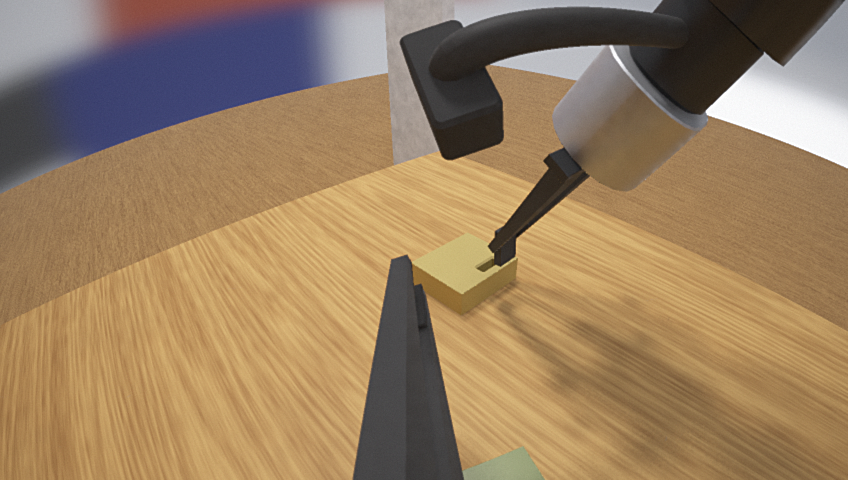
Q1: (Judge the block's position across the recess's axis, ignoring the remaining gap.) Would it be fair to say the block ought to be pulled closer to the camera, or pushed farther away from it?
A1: pushed
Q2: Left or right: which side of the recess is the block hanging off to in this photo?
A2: right
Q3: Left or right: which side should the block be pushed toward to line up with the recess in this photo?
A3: left
